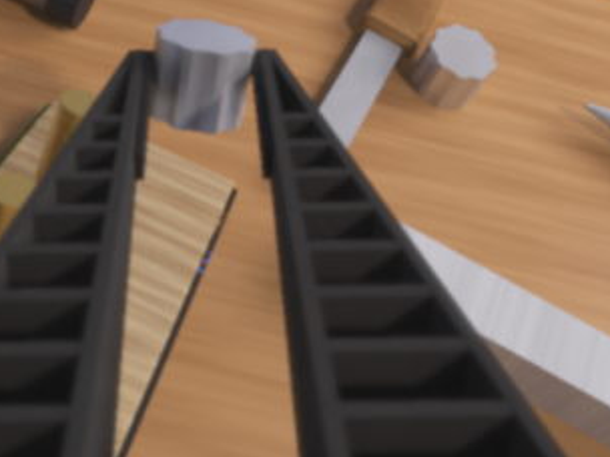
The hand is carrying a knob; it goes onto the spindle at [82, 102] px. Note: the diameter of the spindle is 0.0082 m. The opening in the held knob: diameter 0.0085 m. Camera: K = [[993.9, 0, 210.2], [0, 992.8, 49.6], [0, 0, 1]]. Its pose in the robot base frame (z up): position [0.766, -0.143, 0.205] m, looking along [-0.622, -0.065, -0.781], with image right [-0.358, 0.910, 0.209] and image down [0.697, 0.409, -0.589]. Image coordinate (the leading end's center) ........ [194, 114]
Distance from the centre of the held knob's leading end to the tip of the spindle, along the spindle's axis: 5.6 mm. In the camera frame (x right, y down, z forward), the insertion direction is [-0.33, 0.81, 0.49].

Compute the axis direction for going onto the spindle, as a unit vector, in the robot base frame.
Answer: [0.38, 0.00, -0.93]
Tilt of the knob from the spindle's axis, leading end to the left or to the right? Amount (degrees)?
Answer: 12° right
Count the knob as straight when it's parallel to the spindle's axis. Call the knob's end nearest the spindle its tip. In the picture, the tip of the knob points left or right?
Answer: right
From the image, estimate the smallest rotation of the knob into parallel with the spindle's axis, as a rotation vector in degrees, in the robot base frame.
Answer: [-12, 9, -5]
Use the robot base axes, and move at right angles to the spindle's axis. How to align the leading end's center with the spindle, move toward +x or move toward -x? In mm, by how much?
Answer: 3.2 mm +x
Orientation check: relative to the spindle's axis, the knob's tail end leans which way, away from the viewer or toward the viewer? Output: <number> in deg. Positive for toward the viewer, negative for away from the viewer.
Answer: -10
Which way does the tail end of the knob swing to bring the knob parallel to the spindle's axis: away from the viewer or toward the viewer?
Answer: Toward
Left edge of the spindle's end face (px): [61, 94]
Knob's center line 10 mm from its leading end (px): [202, 63]
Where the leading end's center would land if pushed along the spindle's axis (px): [185, 137]
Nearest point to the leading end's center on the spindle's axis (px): [90, 78]
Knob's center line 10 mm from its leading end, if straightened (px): [213, 70]
